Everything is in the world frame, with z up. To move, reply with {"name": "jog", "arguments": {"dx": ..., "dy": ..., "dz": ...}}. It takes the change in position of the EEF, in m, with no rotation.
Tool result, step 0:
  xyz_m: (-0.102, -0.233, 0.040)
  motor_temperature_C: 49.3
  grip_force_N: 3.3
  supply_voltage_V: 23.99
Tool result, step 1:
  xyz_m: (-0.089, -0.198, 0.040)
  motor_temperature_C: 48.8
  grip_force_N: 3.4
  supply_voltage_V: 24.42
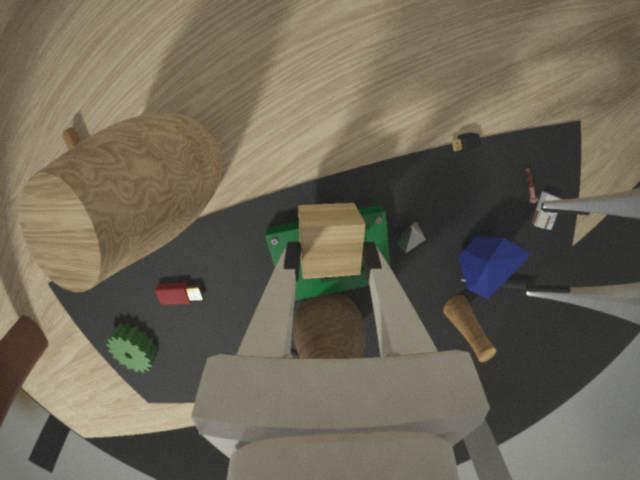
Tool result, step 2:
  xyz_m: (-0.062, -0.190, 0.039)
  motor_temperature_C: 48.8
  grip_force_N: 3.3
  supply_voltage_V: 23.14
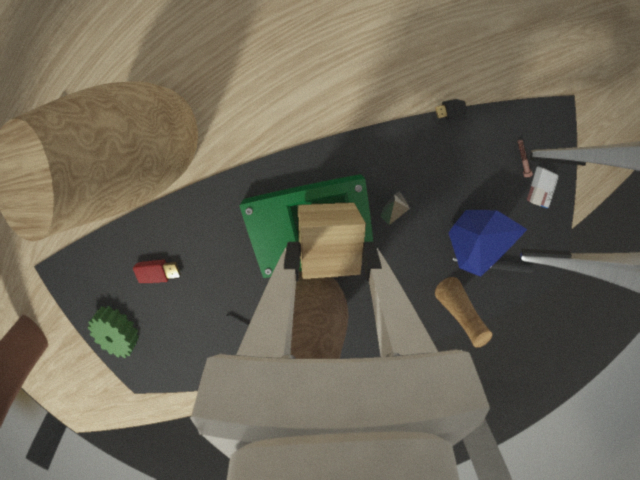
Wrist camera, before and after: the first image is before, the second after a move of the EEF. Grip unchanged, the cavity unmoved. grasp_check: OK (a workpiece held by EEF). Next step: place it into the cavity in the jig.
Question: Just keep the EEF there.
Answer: {"name": "jog", "arguments": {"dx": 0.000, "dy": 0.000, "dz": 0.000}}
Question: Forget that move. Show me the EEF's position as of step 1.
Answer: (-0.089, -0.198, 0.040)
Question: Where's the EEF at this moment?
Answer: (-0.062, -0.190, 0.039)
